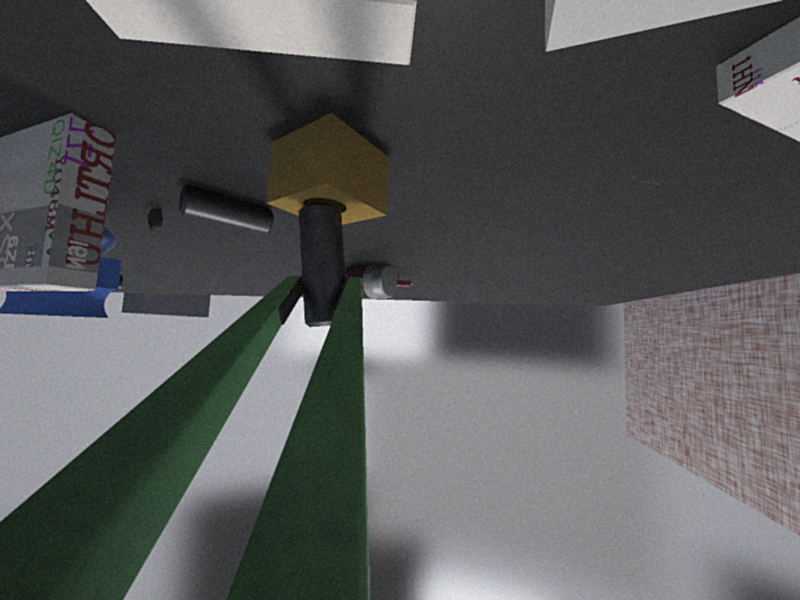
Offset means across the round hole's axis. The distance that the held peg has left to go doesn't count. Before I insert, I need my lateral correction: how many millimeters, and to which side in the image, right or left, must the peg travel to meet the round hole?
2.3 mm, right
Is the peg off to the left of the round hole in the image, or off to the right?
It's off to the left.
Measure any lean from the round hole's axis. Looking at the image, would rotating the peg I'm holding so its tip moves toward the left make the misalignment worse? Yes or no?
Yes
